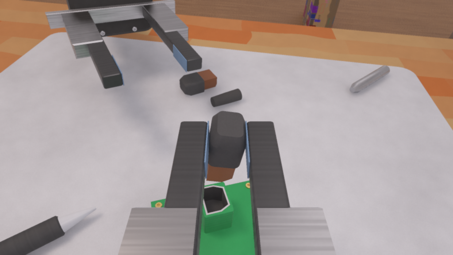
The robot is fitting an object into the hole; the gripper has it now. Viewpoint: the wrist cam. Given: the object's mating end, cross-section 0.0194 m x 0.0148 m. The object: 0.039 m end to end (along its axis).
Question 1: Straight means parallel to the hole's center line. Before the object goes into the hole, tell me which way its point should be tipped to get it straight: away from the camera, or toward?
Toward

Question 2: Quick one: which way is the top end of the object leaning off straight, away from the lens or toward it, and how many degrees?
Toward the lens, 7°

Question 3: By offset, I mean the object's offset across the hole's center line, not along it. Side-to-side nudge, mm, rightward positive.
-2 mm

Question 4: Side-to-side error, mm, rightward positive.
2 mm

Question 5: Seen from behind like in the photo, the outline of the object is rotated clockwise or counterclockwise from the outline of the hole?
clockwise

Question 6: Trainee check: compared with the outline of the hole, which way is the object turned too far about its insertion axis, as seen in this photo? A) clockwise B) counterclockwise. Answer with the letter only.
A

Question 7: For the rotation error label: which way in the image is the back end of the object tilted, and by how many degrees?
Right, 6°

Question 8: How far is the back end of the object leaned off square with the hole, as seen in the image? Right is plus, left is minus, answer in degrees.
6°

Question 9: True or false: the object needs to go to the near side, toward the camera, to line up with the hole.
False

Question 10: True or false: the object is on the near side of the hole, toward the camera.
True

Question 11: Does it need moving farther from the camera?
Yes.
